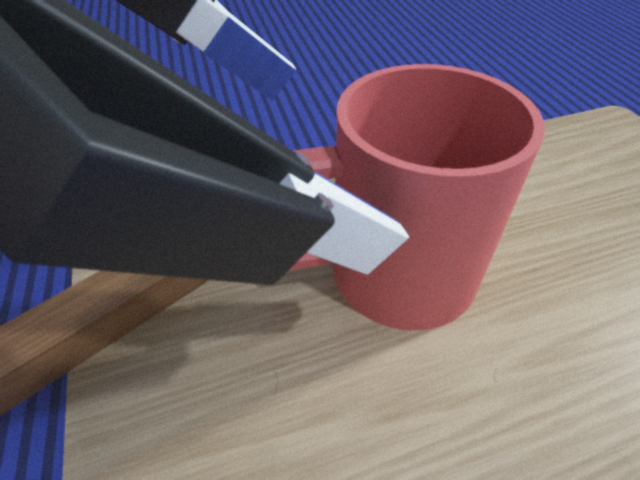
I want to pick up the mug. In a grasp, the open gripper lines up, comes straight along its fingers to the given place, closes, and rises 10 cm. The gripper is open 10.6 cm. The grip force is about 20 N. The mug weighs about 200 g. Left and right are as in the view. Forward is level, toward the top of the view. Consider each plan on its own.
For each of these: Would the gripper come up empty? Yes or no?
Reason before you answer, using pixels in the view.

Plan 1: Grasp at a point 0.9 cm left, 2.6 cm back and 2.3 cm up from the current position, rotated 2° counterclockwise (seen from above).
Open fingertips: (251, 64) and (363, 251)
Their height above the table: 9.2 cm
Way in: clear.
Between the pads: nothing. They close 1.3 cm short of it.
Answer: Yes

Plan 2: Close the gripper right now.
Open fingertips: (284, 86) and (377, 240)
Their height above the table: 6.9 cm
Way in: clear.
The fingers overlap it by 2.0 cm from their tips.
Width at the pads: 1.7 cm
Once gripped, the pads press on it head-on.
Weight: about 200 g
Center of mass: (402, 215)
The pads can hold that.
Answer: No

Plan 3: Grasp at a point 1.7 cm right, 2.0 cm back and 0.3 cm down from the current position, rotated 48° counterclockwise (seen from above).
Open fingertips: (244, 155) and (516, 225)
Their height above the table: 6.6 cm
Way in: clear.
The fingers overlap it by 2.6 cm from their tips.
Width at the pads: 7.3 cm
Once gripped, the pads press on it head-on.
Weight: about 200 g
Center of mass: (402, 215)
The pads can hold that.
Answer: No

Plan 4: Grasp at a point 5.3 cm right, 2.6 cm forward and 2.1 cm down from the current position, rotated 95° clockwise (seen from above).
Open fingertips: (325, 169) and (533, 135)
Their height above the table: 4.8 cm
Way in: clear.
The fingers overlap it by 2.0 cm from their tips.
They meet a corner or a slope.
That's too steep for friction to hold.
Answer: Yes

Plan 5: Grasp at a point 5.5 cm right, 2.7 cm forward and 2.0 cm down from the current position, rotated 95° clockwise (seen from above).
Open fingertips: (329, 165) and (537, 132)
Their height above the table: 4.9 cm
Way in: clear.
The fingers overlap it by 1.9 cm from their tips.
They only catch its edge, so the first finger pushes it aside.
Answer: Yes
